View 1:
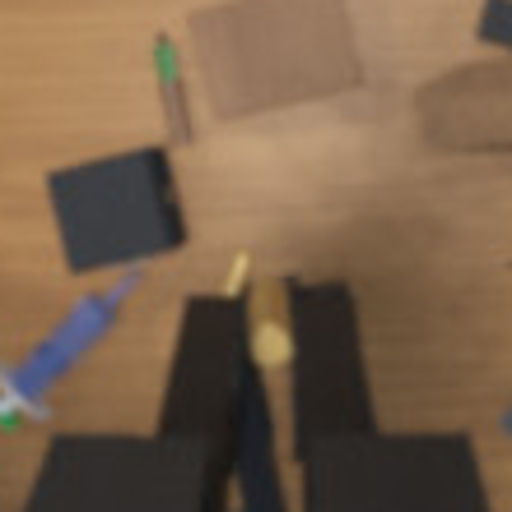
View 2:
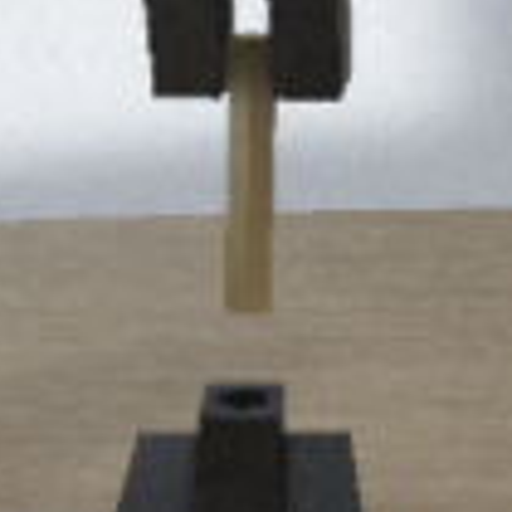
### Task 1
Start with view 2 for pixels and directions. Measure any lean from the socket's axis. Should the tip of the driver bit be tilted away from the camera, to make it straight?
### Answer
No
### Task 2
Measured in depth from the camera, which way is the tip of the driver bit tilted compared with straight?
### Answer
Away from the camera
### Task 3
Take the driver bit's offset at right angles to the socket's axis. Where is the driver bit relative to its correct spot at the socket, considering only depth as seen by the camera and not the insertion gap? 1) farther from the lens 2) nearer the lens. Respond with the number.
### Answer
1
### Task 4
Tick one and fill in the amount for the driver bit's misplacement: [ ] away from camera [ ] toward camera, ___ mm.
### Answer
Away from camera, 9 mm
